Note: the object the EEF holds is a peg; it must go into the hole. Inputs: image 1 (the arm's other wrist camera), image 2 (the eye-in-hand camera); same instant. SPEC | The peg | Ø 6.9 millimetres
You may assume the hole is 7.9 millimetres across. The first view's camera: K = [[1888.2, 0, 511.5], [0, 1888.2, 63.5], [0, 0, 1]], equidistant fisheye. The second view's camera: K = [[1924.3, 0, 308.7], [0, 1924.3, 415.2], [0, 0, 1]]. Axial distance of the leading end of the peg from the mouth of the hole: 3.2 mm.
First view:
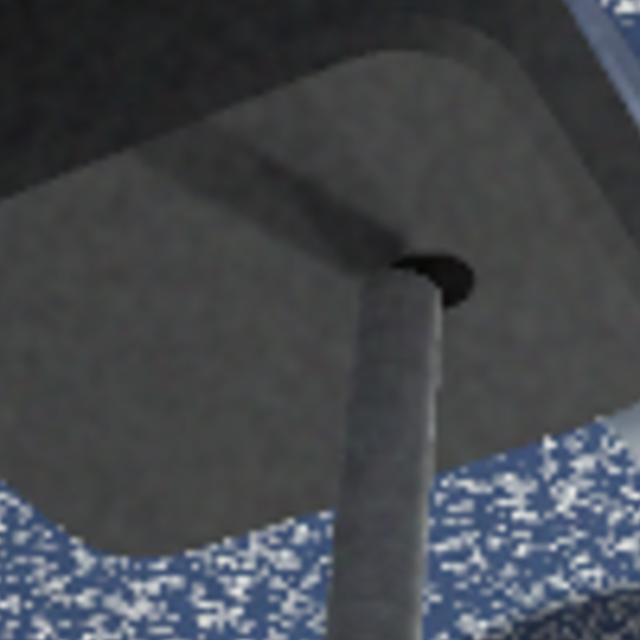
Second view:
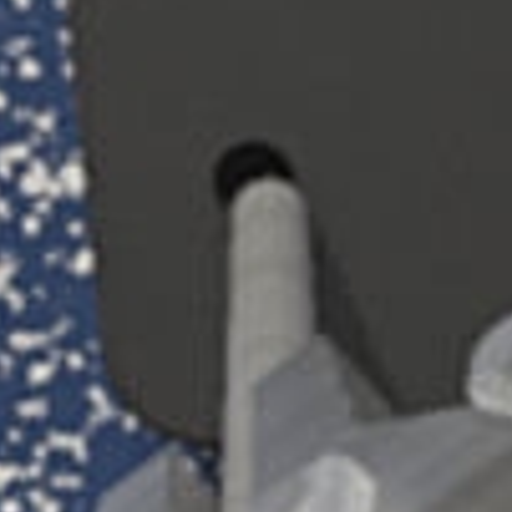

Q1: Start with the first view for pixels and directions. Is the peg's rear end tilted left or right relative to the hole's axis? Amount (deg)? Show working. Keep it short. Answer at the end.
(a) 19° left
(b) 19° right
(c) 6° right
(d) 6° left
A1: Tip at (400, 300)
30 mm back along its center line: (375, 595)
If it were straight, that would be at (417, 613)
The difference has a component of 40.6 px left
At about 13.92 px/mm, that's 40.6 / 13.92 = 2.9 mm
Its rear end leans asin(2.9 / 30) = 6° that way, so its tip points right
So: d

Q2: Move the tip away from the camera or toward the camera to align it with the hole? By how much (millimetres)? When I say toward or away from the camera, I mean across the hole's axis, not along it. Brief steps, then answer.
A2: The first view: tip at (400, 300), hole at (428, 282)
The second view: tip at (270, 215), hole at (253, 181)
Let g be the gap along the axis, d the offset away from the first view's camera, and s the offset to the right in the first view
s ≈ -2.5 mm
In the first view it looks 1.3 mm out along the axis: 0.76 g + 0.65 d + 0.01 s = 1.3
In the second view it looks 2.6 mm out along the axis: 0.23 g - 0.97 d - 0.07 s = 2.6
Solving: g = 3.2 mm, d = -1.7 mm
So: Away, 1.7 mm

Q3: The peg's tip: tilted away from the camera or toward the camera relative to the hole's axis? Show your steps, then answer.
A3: If it were straight, the peg would be seen about 50° from end-on
It's seen about 45° from end-on
Its rear end leans 50 - 45 = 5° toward the camera, so its tip points away from the camera
So: Away

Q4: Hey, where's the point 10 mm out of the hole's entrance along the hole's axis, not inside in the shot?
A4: (434, 375)

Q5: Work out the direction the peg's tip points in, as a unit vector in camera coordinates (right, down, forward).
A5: [0.02, -0.61, 0.79]

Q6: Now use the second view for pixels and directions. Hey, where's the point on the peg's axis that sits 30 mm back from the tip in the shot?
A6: (272, 346)

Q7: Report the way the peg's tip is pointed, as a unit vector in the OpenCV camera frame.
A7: [-0.02, -0.44, 0.90]

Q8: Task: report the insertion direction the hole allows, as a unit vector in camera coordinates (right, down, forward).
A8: [0.04, -0.33, 0.94]

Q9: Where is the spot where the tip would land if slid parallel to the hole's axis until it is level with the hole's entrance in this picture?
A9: (271, 207)

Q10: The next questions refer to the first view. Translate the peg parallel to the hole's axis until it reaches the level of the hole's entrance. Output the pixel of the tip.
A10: (398, 270)

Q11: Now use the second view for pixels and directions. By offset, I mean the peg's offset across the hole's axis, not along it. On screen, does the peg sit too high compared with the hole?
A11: No

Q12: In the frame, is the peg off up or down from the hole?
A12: down

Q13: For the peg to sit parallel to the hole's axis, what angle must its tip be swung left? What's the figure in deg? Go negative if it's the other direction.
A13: -3

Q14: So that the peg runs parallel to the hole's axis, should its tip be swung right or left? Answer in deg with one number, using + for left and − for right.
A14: -3
